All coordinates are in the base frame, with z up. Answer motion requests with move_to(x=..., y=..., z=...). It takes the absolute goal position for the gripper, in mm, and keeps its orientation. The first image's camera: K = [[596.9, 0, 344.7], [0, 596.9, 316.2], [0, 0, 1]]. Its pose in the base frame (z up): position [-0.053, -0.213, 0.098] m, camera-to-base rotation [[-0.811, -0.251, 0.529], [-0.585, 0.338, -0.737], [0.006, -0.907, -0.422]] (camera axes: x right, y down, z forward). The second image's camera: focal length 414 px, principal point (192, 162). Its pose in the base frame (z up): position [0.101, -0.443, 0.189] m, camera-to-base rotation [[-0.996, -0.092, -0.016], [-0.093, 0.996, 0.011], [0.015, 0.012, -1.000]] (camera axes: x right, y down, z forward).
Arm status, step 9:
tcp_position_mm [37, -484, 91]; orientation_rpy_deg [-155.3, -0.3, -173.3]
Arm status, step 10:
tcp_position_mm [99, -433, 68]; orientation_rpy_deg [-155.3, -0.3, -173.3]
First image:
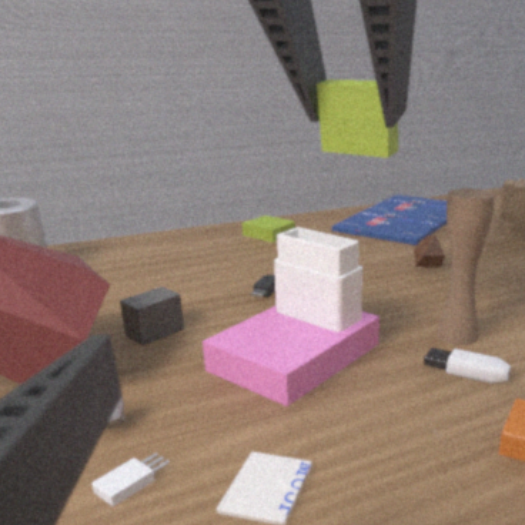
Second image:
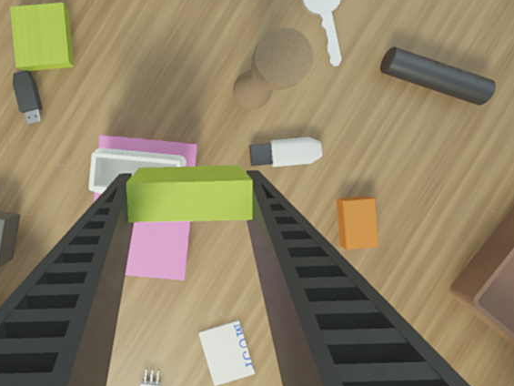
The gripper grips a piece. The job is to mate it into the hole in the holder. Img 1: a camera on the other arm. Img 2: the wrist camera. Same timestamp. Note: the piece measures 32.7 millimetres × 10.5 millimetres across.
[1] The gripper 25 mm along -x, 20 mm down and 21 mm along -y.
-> move_to(x=74, y=-454, z=48)
